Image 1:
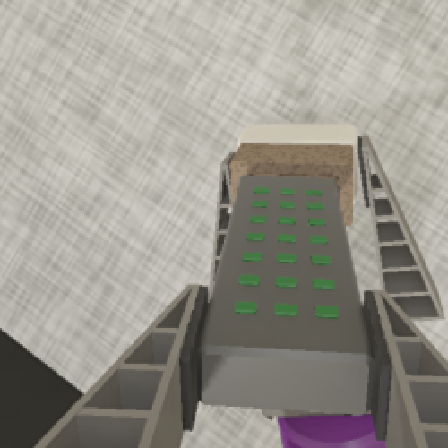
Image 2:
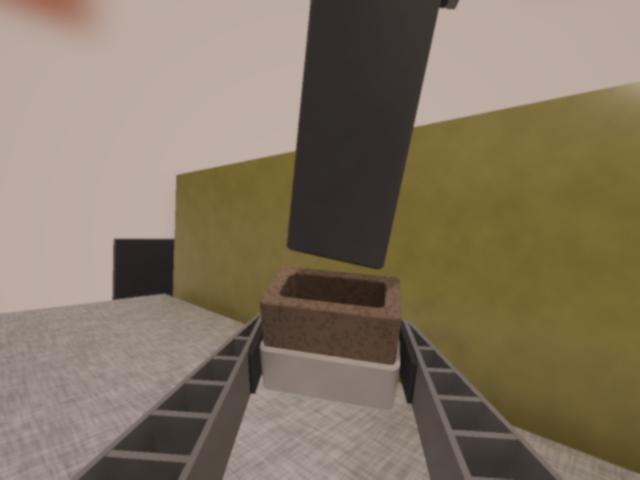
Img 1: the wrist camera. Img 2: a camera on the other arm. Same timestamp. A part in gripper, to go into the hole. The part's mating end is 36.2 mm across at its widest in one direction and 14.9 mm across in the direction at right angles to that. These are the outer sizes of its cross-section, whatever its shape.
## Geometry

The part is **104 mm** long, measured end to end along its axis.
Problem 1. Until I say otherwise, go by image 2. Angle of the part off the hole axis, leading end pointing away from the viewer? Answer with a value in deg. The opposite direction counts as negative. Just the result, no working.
-4

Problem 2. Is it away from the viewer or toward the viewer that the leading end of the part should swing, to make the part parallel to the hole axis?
Away

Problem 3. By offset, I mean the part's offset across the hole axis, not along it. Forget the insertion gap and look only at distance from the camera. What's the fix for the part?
Move it toward the camera.

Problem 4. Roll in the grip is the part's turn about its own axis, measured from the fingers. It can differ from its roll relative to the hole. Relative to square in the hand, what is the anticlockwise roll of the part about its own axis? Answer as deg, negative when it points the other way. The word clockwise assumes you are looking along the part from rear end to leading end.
-1

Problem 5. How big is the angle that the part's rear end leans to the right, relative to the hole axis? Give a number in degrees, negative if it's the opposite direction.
7

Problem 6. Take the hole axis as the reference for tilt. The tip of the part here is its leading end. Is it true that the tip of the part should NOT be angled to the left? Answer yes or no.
yes

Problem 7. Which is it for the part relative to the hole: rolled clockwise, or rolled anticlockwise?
Clockwise
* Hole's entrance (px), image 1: (291, 194)
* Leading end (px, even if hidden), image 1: (287, 194)
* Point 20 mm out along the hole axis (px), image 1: (285, 218)
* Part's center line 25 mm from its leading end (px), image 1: (286, 221)
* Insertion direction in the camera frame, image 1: [0.17, -0.37, 0.91]
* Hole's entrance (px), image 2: (333, 288)
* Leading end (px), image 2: (336, 253)
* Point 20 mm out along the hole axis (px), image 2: (334, 239)
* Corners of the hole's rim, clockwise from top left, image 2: (290, 272), (385, 282), (385, 307), (277, 295)
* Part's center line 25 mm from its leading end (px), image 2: (346, 188)
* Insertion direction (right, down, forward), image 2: [0.00, 0.92, 0.40]
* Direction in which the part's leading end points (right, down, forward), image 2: [-0.13, 0.93, 0.34]
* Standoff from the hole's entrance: 11.6 mm
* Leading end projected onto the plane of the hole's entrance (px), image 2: (335, 280)
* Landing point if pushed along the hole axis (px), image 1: (290, 180)

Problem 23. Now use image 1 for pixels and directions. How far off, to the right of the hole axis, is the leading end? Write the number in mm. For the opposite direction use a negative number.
-1.6
